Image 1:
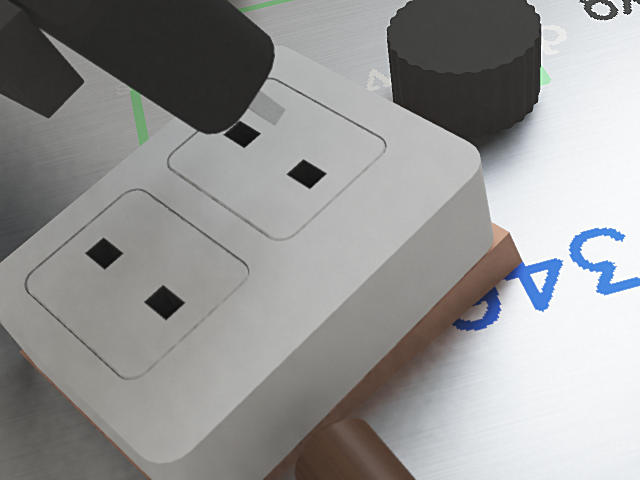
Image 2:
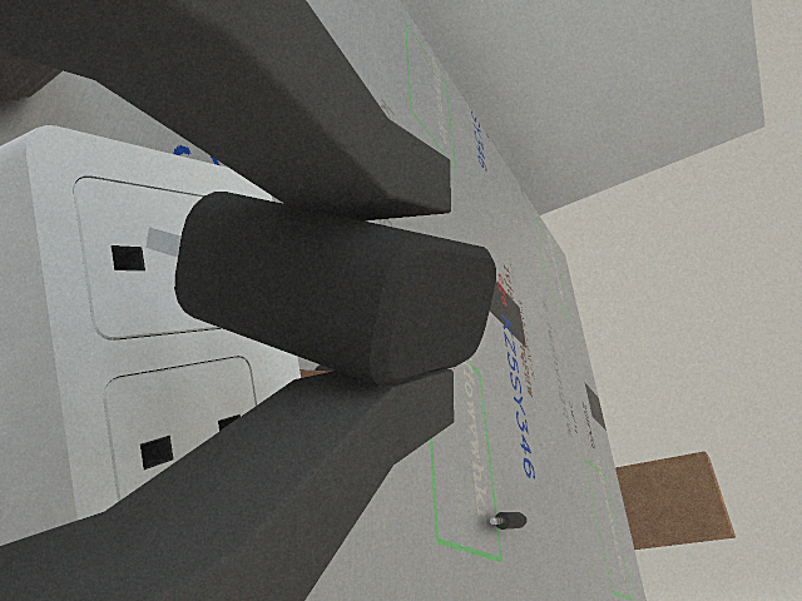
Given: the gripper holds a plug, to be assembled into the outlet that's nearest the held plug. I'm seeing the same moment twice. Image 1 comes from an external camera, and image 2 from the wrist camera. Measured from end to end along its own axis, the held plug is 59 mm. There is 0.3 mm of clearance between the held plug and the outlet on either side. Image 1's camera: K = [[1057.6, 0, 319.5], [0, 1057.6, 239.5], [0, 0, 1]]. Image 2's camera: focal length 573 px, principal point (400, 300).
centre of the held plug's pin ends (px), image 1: (239, 93)
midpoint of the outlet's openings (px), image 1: (273, 153)
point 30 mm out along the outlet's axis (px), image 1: (234, 54)
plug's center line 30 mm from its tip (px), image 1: (150, 28)
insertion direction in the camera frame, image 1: [0.23, 0.61, 0.76]
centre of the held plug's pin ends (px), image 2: (202, 242)
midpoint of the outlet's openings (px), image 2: (169, 260)
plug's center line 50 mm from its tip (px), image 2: (405, 299)
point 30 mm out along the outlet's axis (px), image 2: (269, 231)
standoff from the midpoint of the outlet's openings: 15.9 mm
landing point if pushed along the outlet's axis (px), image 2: (151, 257)
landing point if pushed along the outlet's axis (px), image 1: (260, 143)
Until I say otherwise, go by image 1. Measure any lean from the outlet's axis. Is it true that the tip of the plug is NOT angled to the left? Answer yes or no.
yes
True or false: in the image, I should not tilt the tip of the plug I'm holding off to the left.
False
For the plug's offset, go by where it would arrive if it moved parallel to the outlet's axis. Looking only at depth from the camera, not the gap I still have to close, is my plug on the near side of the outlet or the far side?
It's on the far side.
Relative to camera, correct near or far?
Near
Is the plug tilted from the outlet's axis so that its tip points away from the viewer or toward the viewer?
away
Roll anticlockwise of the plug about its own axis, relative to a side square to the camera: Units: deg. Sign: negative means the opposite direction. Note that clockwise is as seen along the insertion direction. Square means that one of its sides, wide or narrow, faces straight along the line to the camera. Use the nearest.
+4
